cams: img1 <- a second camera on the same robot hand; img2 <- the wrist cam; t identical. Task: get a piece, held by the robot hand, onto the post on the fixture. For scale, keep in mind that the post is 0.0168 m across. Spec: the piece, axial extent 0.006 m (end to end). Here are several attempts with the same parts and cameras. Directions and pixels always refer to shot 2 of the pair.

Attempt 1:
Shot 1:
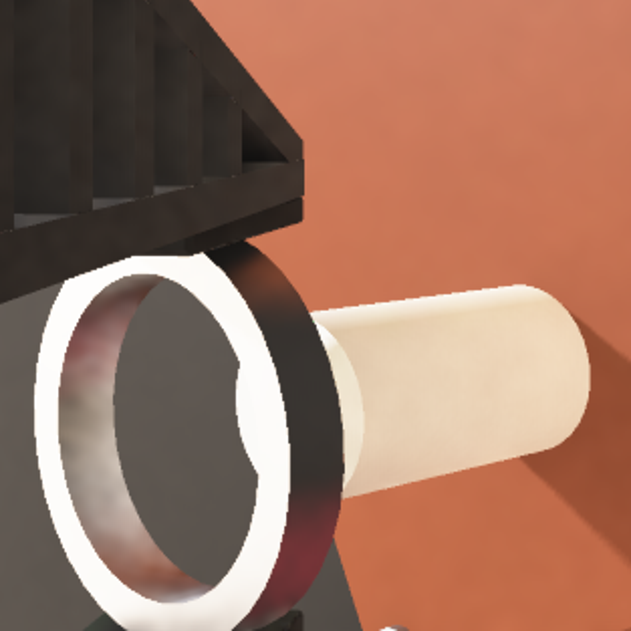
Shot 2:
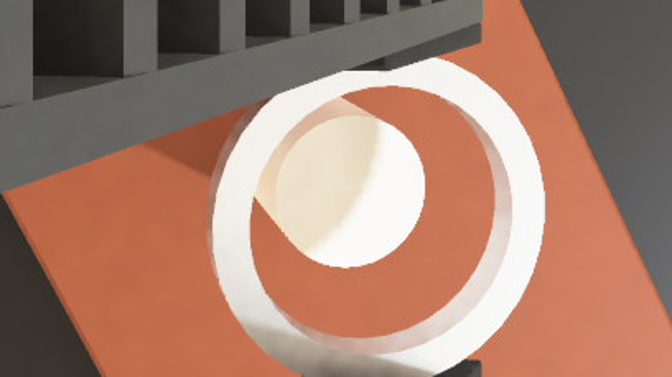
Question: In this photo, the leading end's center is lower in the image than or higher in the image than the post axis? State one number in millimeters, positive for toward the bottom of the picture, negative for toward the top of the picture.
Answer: 0.0
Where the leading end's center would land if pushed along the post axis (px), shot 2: x=351, y=191
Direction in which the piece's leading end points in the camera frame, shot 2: [-0.35, 0.00, 0.94]

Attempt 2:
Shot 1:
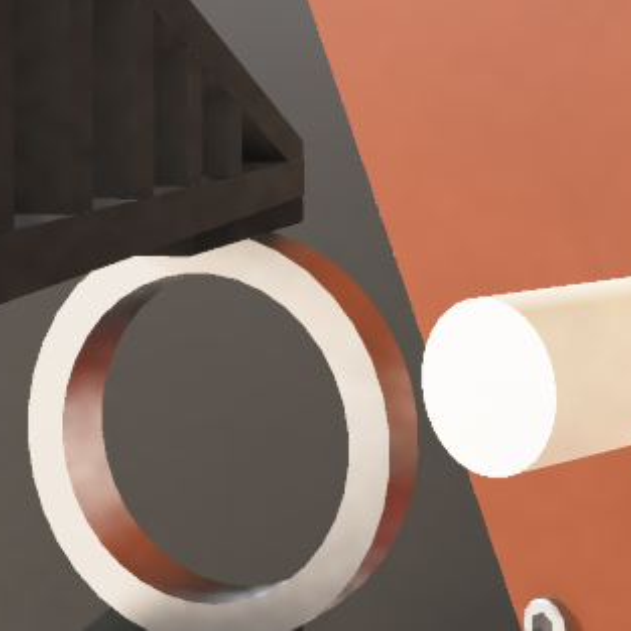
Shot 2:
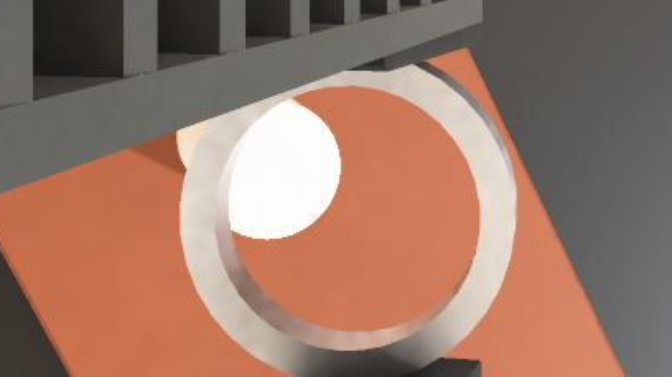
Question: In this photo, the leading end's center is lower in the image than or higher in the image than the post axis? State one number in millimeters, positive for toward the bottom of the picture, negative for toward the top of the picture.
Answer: -0.4
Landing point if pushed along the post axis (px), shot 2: x=309, y=164
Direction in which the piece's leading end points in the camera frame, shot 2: [0.01, -0.02, 1.00]

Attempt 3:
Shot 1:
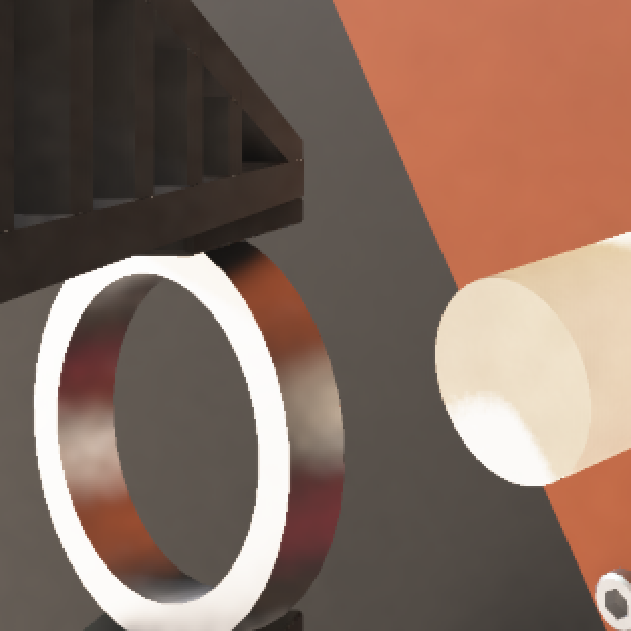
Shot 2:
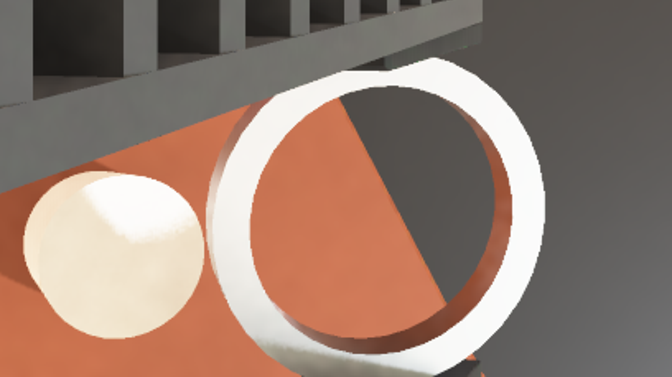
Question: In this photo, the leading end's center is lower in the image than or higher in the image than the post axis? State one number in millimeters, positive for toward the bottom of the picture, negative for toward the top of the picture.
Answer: -5.0
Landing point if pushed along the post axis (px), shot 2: x=340, y=204
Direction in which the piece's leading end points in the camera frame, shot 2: [-0.35, 0.00, 0.94]
